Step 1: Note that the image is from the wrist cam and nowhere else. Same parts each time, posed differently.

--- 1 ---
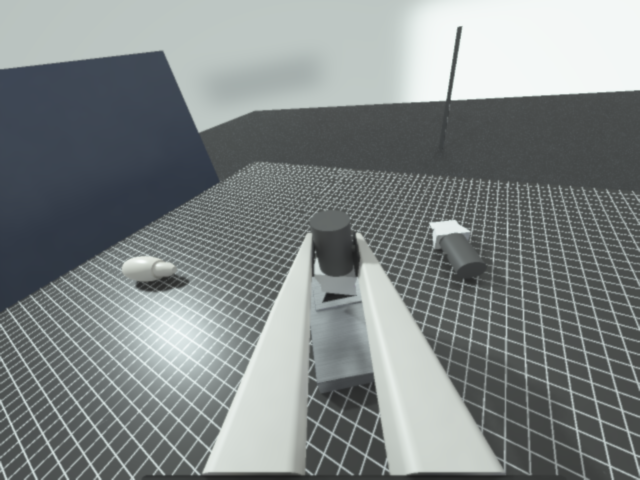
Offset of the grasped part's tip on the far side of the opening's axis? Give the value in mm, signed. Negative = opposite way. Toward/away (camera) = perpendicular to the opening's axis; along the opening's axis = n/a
-5.0
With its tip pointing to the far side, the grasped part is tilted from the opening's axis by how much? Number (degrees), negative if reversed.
+4
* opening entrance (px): [338, 294]

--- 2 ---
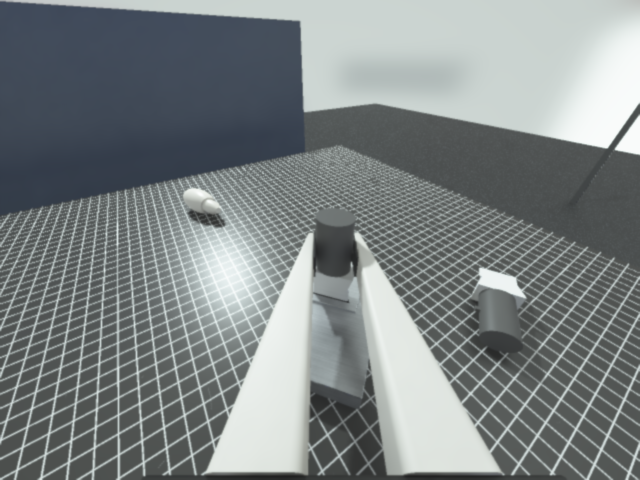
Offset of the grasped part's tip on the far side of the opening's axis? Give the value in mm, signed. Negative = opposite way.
+0.1
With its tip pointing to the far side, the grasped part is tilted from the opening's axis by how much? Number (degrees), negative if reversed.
0
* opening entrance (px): [332, 292]

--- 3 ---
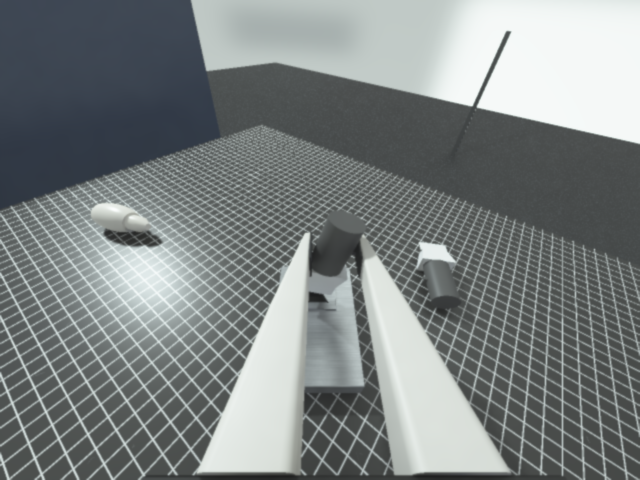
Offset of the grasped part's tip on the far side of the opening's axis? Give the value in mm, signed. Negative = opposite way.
+0.6
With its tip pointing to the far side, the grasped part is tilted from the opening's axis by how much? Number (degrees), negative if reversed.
-2
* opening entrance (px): [310, 296]

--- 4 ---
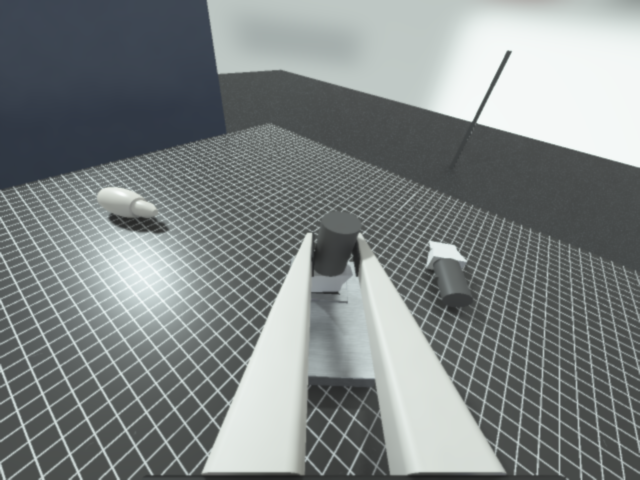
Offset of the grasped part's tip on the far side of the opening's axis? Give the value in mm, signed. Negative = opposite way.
+0.2
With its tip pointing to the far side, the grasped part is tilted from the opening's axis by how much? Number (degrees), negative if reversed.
+2
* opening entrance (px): [321, 287]

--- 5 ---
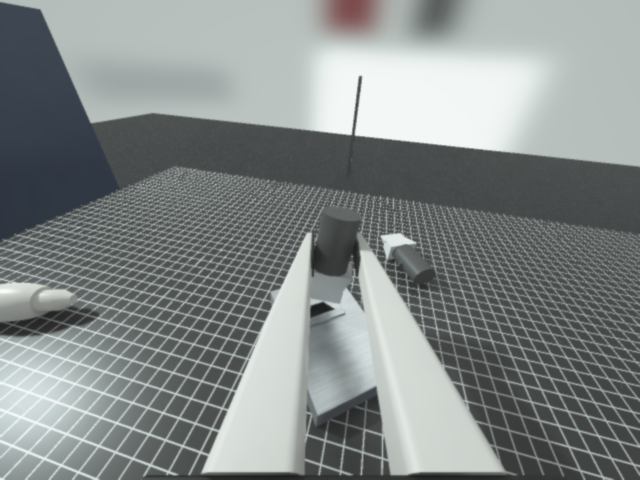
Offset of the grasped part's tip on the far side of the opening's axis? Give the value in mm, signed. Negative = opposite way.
+2.6
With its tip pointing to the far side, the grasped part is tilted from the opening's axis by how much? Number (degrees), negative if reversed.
-5
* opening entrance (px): [315, 309]

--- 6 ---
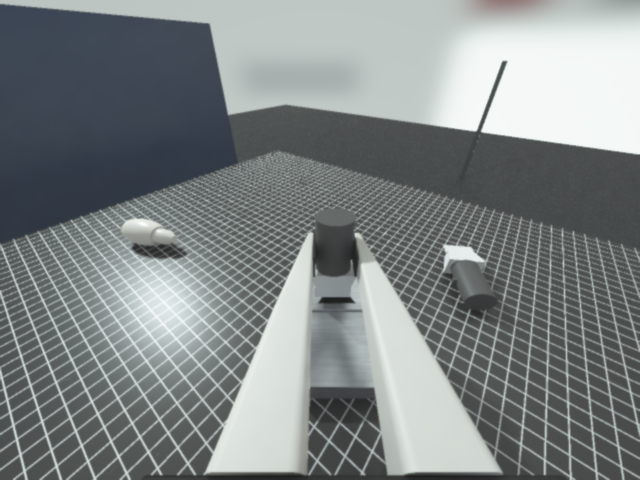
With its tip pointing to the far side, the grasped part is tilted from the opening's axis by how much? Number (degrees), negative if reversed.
0
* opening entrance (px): [336, 298]

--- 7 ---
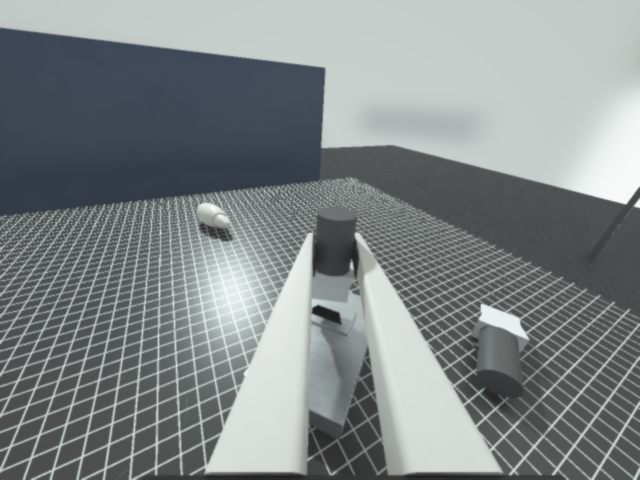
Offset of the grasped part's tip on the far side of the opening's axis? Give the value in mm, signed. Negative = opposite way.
+5.0
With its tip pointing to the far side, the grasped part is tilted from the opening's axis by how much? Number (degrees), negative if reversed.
0
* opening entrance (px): [325, 313]

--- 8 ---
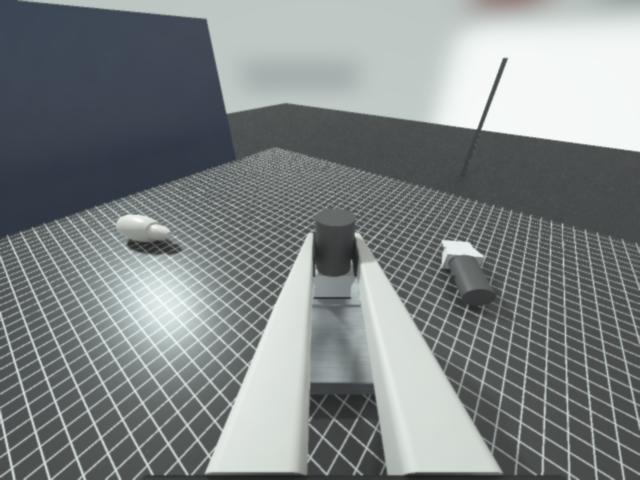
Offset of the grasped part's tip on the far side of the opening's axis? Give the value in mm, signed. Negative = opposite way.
0.0
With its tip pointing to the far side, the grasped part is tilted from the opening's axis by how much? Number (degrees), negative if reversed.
0
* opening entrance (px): [332, 293]
